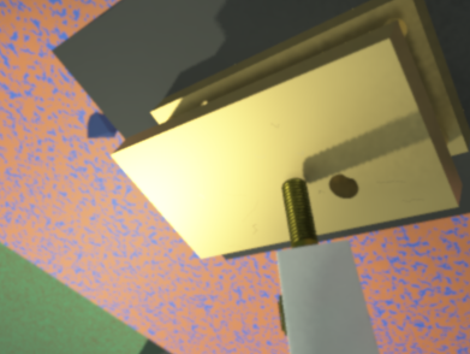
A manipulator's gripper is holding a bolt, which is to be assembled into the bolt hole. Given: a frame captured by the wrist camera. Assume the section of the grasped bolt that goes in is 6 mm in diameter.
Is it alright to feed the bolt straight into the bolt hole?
Not yet. Swing the bolt's rear end 27 degrees left, pivoting on its tip. Shift the bolt 10.1 mm right and 4.0 mm towards the camera. Then slide it straight in.
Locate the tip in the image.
(294, 186)
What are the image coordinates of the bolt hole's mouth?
(343, 186)
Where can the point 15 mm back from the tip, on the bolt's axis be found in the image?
(303, 239)
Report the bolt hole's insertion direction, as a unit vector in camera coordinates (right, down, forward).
[0.29, -0.73, 0.62]
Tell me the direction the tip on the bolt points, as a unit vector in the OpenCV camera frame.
[-0.16, -0.83, 0.53]
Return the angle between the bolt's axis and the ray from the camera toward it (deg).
48 degrees
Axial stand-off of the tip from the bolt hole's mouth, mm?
2.4 mm
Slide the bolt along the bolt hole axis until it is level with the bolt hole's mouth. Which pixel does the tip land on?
(297, 179)
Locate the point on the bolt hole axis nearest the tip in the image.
(340, 193)
